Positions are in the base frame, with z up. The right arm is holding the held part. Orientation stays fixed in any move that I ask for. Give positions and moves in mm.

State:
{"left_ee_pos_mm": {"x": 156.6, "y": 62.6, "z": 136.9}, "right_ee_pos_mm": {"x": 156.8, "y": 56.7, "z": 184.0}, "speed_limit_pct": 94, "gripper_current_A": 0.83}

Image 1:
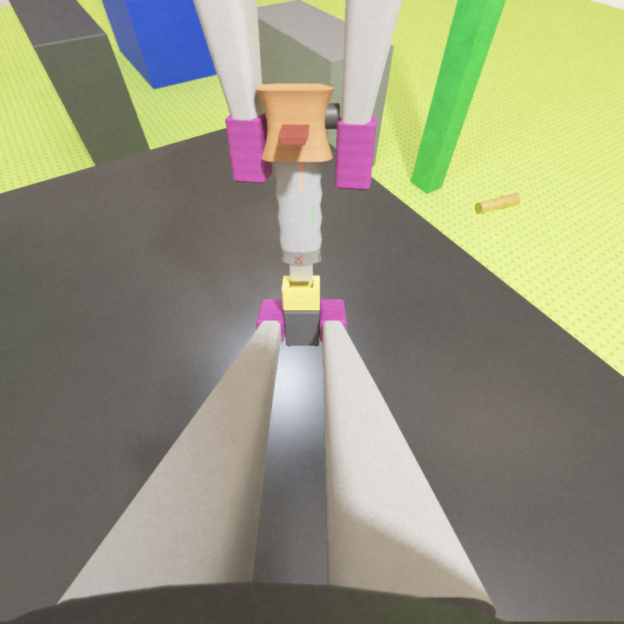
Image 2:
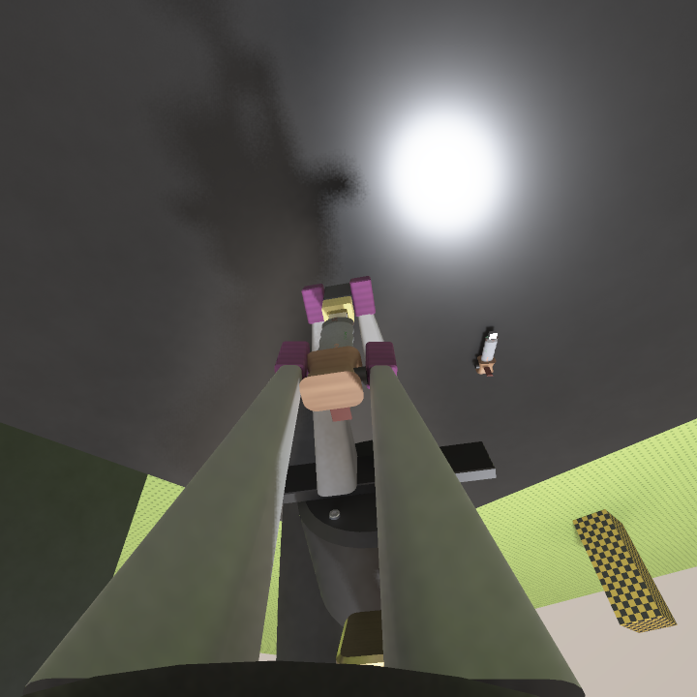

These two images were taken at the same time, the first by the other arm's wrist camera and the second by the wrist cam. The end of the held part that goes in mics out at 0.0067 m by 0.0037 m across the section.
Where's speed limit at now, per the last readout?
94%
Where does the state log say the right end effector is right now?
{"x": 156.8, "y": 56.7, "z": 184.0}
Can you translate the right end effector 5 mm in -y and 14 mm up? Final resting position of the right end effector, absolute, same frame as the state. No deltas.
{"x": 156.8, "y": 51.7, "z": 198.0}
